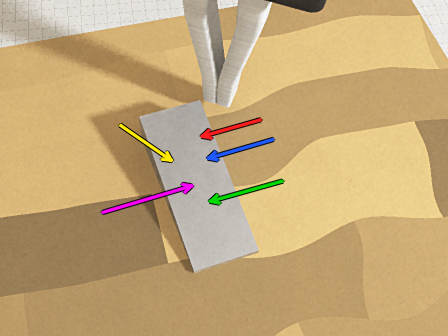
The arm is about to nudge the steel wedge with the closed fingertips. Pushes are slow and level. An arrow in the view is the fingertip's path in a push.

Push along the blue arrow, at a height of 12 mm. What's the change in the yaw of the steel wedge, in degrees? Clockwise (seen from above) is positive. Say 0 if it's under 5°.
0

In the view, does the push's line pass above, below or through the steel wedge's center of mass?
Through it

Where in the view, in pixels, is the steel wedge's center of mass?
[189, 168]

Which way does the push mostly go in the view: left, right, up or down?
left
